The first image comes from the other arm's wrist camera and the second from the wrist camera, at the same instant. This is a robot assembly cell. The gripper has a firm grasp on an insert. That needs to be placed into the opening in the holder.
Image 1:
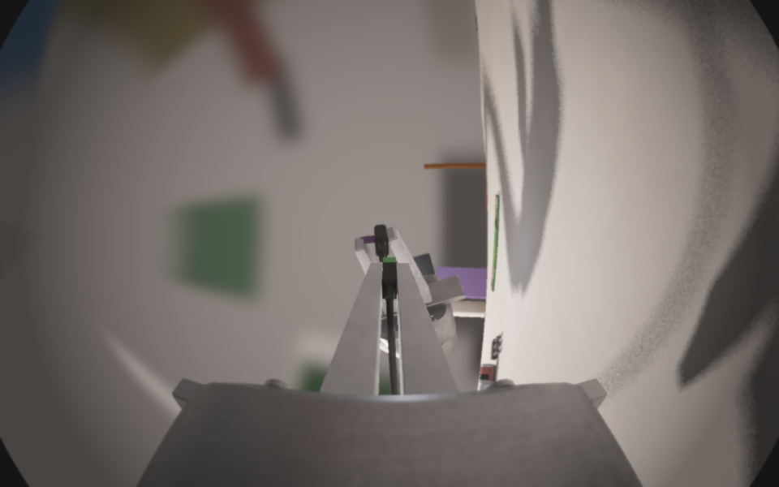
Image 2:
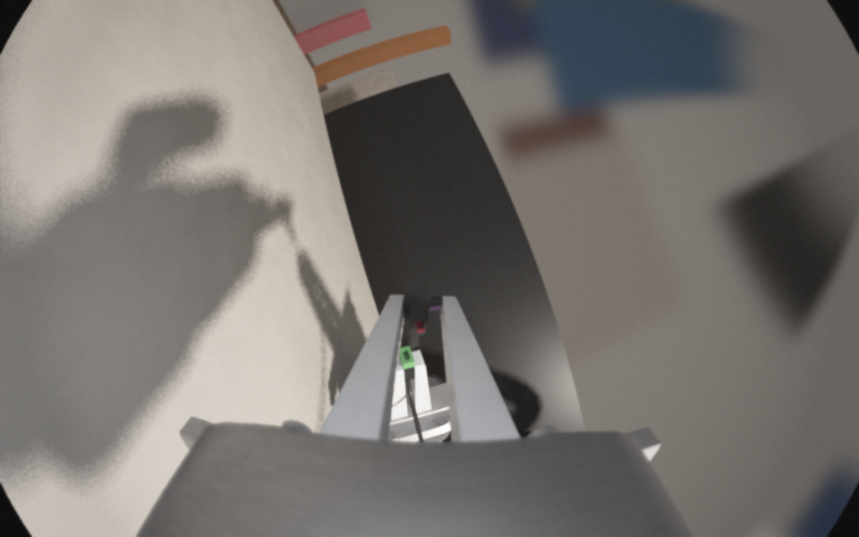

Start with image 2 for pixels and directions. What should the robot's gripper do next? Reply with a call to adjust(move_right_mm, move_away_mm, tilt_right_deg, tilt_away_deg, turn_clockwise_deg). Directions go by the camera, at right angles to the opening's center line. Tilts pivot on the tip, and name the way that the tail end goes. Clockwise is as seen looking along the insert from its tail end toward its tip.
adjust(-2.9, -1.0, -3, -3, -3)

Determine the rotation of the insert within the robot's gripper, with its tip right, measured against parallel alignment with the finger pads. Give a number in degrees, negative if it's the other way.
-4

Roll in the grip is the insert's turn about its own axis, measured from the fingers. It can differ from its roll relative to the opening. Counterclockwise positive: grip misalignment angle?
+15°

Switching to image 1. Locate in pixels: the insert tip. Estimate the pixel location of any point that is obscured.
[383, 259]

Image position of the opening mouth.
[389, 266]

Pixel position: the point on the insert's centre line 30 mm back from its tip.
[381, 238]

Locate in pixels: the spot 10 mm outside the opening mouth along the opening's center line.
[389, 258]

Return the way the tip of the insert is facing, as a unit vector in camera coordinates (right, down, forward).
[0.06, 0.36, -0.93]

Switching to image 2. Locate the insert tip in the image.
[412, 346]

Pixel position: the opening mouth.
[406, 354]

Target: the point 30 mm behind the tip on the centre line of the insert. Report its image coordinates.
[416, 306]

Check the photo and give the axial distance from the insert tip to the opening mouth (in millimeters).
7.4 mm

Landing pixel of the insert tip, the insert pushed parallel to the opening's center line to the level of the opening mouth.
[412, 352]

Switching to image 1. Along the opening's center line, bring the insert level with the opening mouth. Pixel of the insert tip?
[383, 265]

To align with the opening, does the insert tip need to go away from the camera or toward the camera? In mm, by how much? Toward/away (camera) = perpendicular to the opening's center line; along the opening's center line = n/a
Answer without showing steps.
Away, 0.2 mm

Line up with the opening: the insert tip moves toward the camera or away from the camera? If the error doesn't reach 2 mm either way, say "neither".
neither
